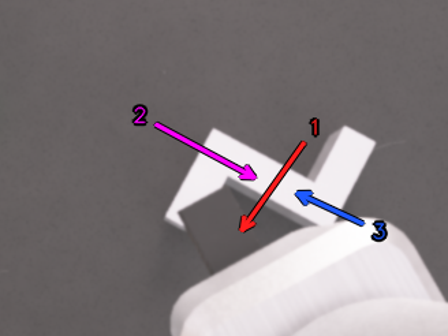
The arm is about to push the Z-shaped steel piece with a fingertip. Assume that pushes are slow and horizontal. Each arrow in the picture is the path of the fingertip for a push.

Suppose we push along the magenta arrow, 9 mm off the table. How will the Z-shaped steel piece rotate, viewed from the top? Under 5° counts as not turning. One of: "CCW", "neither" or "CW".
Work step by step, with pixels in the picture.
The push goes from (156, 124) to (253, 177).
In the picture, it goes mostly right.
The center of mass is at (266, 182).
The push's line passes through the center of mass.
Pushing right, through the center of mass, slides it with almost no turn.
Answer: neither
